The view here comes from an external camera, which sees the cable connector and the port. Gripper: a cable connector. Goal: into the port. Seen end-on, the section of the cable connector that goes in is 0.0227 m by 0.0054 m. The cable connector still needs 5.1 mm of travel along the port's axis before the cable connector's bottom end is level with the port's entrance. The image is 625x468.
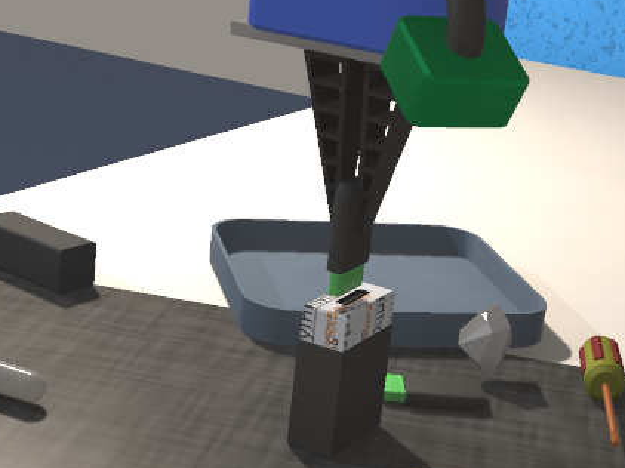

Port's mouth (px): [352, 296]
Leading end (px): [345, 289]
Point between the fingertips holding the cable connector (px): [350, 227]
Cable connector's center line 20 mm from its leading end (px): [350, 245]
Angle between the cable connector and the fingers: 1°
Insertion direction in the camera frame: [-0.11, 0.96, 0.27]
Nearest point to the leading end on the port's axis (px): [354, 286]
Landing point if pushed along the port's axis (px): [344, 300]

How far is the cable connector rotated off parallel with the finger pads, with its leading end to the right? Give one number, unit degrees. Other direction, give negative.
+1

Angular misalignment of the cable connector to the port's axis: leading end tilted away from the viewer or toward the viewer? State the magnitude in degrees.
1° toward

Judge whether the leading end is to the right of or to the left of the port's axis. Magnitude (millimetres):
3.6 mm left

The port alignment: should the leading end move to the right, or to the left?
Right
